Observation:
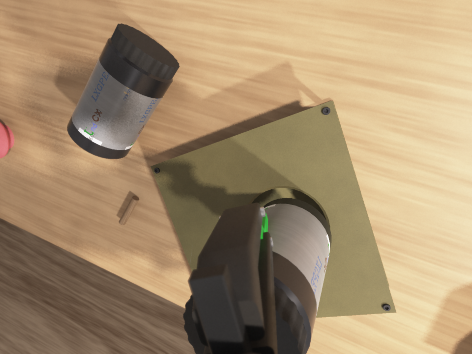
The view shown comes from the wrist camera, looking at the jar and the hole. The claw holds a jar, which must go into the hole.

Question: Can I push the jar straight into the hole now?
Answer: Not yet. Tilt the jar's rear end 3° right and 3° toward the camera, pivoting on its leading end. Move the jar 6.4 mm left. Then guide it straight in.
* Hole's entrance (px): (284, 227)
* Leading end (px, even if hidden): (291, 233)
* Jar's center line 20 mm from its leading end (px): (284, 246)
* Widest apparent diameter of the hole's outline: 84 px
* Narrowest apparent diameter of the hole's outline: 73 px
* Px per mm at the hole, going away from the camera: 1.1
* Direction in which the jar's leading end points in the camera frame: [0.40, -0.27, 0.87]
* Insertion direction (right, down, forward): [0.34, -0.24, 0.91]
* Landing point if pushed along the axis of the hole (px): (293, 228)
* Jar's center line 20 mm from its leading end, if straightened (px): (286, 245)
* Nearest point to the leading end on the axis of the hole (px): (282, 232)
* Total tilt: 5°
